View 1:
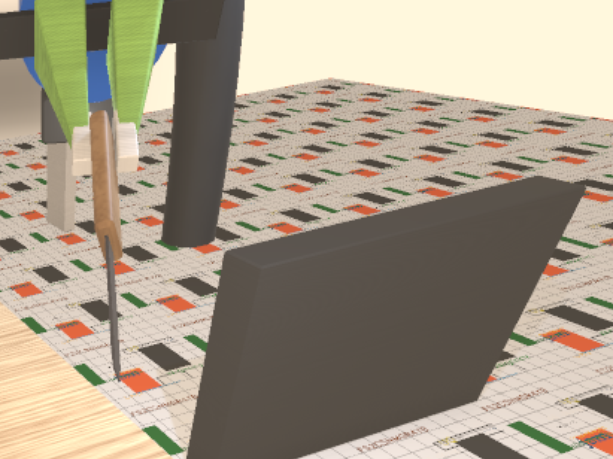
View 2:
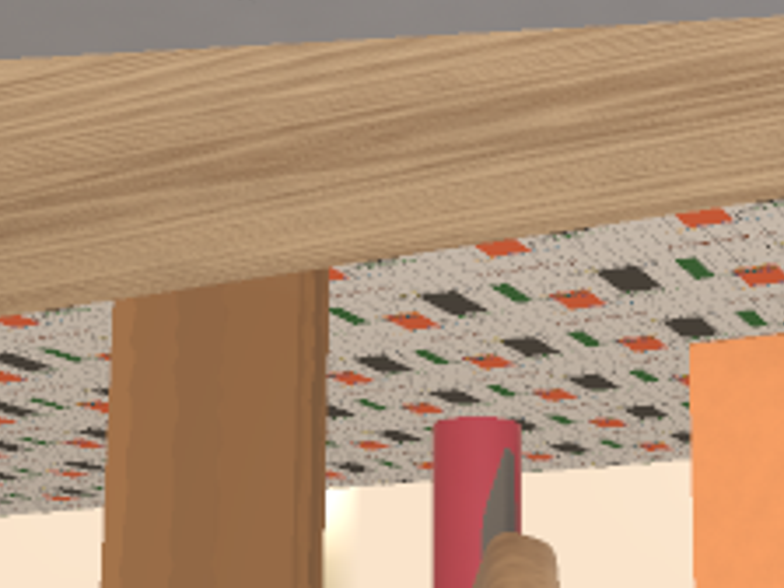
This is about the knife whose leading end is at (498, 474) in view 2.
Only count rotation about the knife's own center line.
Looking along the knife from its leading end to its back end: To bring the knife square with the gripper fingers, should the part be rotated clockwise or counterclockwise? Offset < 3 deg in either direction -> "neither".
Clockwise
